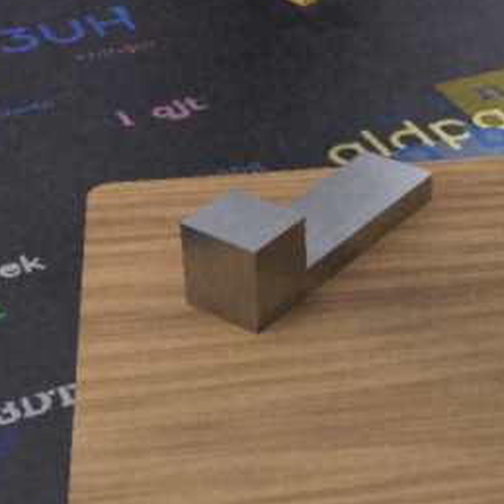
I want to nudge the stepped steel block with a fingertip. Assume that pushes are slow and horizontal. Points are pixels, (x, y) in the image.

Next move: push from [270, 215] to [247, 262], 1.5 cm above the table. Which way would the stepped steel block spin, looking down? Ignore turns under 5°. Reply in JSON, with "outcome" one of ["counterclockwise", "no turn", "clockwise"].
{"outcome": "counterclockwise"}
